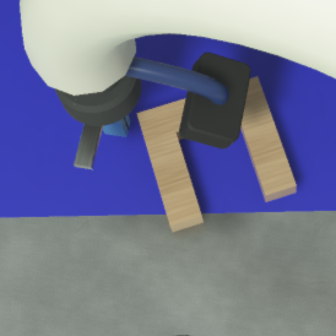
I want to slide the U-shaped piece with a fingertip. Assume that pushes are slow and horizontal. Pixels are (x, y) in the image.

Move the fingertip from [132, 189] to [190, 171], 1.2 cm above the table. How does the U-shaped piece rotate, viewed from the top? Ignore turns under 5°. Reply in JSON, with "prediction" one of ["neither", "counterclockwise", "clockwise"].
{"prediction": "counterclockwise"}
